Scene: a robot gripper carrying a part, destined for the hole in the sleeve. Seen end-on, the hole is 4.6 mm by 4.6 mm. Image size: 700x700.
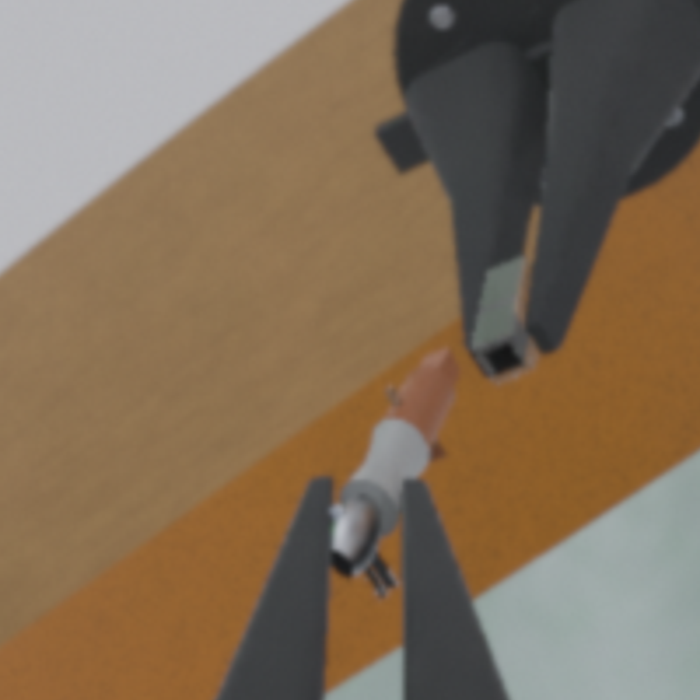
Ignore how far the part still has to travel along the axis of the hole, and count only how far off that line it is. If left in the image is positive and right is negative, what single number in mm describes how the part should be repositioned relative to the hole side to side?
-8.5 mm
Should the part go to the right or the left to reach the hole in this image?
The right
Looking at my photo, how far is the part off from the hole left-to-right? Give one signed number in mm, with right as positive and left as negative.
-8.5 mm
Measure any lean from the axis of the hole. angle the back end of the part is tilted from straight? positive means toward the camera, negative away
+6°
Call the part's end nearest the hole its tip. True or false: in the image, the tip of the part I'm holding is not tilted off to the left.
True
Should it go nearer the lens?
Yes
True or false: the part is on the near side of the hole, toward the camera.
False
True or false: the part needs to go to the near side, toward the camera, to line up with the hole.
True
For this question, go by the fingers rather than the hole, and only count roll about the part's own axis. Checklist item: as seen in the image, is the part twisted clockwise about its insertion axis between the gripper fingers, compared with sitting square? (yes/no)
No
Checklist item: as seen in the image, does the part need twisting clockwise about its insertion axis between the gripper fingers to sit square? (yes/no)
Yes
